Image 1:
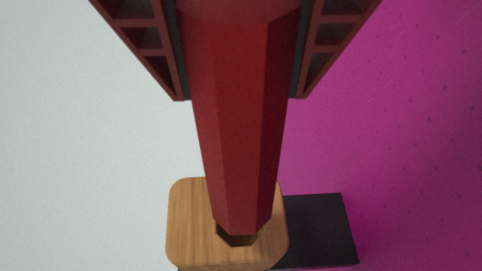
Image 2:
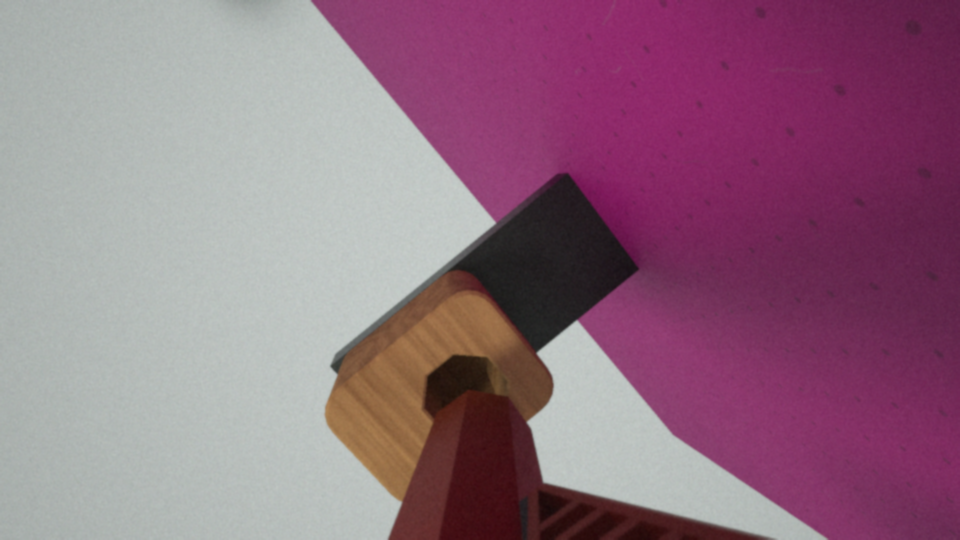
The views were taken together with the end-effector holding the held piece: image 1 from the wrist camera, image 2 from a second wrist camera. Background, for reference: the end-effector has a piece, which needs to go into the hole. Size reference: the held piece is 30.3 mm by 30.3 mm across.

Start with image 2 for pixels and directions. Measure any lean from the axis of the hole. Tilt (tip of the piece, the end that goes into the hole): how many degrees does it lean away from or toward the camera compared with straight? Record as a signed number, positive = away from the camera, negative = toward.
10°
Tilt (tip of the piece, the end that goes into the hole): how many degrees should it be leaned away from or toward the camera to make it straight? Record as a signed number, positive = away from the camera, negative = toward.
-10°
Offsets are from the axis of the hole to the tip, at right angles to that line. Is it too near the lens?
No
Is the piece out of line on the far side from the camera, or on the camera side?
On the far side from the camera, 1.5 mm.
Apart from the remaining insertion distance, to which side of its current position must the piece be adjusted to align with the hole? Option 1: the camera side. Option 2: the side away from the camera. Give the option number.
1
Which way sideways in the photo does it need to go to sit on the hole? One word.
left
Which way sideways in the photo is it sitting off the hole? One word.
right
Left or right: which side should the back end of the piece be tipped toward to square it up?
Right
